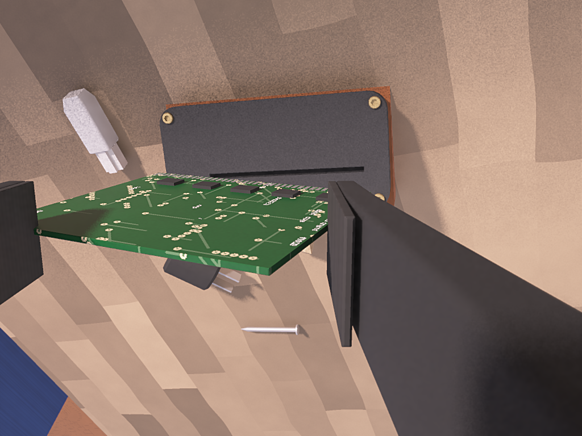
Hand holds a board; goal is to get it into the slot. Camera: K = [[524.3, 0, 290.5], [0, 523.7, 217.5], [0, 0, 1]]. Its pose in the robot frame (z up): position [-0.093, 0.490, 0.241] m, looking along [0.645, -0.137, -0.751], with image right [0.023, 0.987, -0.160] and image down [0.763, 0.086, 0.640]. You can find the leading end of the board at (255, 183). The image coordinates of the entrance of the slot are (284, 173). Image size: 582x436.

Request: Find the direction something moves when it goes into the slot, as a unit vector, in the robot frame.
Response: [0.43, 0.06, -0.90]

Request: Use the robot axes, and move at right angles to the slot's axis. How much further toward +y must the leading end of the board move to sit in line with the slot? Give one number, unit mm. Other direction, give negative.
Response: -11

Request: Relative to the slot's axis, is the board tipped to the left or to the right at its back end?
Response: left

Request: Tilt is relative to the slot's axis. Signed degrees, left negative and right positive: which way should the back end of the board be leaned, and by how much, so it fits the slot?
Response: +13°

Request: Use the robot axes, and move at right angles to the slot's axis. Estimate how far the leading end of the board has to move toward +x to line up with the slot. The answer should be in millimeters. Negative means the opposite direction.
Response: 12

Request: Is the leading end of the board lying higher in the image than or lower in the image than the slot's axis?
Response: higher

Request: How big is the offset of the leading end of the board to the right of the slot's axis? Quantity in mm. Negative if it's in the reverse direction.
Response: 12

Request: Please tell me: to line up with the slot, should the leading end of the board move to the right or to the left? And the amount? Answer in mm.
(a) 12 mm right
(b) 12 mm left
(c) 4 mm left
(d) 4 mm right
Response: b

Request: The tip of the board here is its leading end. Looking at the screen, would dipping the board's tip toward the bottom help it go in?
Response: Yes

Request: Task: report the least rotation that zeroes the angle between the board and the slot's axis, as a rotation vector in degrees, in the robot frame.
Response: [-12, -3, -6]

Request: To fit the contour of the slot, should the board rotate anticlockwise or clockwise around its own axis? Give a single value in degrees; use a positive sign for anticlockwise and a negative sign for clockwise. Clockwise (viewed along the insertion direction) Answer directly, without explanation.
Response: 5

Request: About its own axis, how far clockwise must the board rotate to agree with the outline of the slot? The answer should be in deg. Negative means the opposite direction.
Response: -5
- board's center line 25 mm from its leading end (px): (212, 201)
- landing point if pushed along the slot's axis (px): (307, 149)
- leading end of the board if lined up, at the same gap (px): (222, 218)
